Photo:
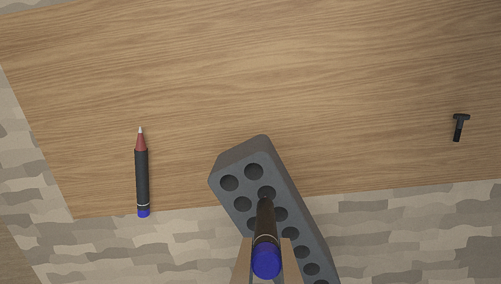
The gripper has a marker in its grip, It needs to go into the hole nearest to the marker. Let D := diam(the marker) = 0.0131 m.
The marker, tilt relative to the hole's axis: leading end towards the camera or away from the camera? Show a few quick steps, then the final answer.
If it were straight, the marker would be seen about 33° from end-on
It's seen about 16° from end-on
Its tail end leans 33 - 16 = 17° towards the camera, so its leading end points away from the camera
Answer: away
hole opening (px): (266, 193)
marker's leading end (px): (265, 196)
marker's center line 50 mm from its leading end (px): (265, 218)
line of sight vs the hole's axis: 32°
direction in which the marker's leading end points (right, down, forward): [0.05, -0.07, 1.00]
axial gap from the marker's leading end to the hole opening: 3.1 mm
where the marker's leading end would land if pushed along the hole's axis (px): (265, 194)
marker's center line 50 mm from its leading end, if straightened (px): (265, 237)
